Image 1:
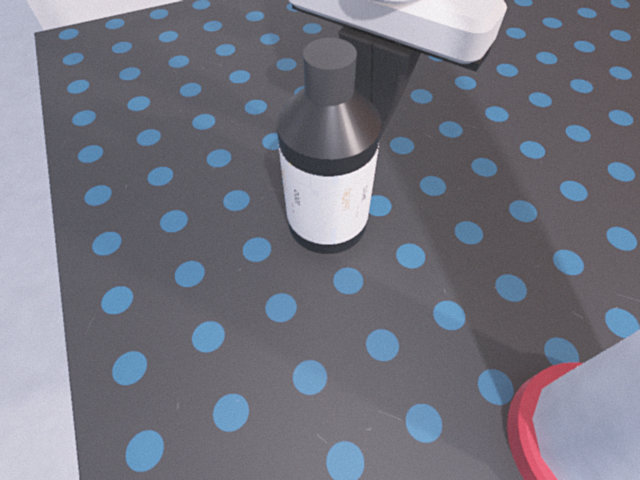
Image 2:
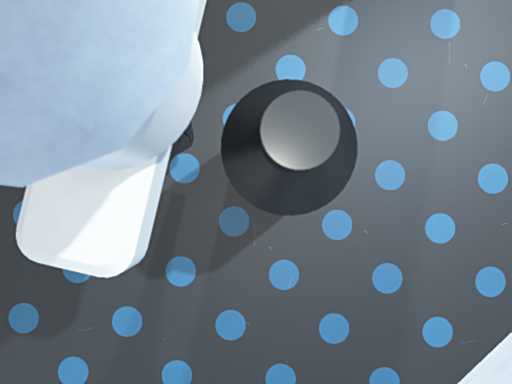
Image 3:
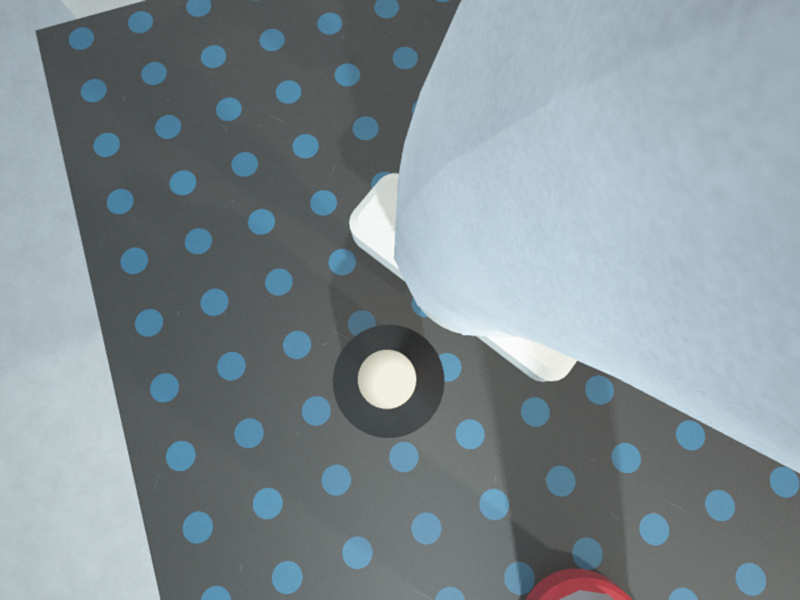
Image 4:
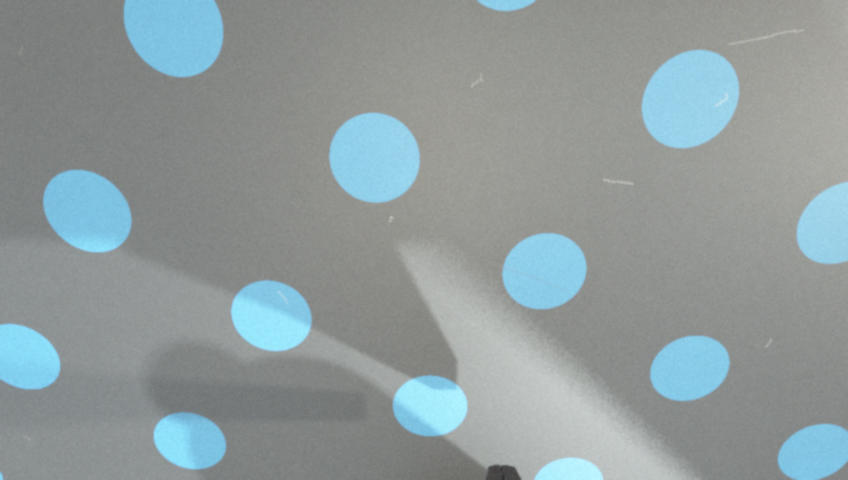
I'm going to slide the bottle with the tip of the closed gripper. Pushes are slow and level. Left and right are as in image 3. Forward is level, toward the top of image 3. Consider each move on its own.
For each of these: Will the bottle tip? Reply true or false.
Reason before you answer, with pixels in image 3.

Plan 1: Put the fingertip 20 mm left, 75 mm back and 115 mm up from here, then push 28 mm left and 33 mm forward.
Center of mass: (389, 381)
Path: (428, 429) to (372, 361)
The push is 140 mm up, and the edge of the base is 32 mm past the center of mass.
Tipping takes table friction over about 0.2, and most tables have more.
Answer: true

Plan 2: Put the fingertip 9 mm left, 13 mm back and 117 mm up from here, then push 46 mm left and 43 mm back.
Center of mass: (389, 381)
Path: (448, 303) to (358, 388)
The push is 142 mm up, and the edge of the base is 32 mm past the center of mass.
Tipping takes table friction over about 0.2, and most tables have more.
Answer: true
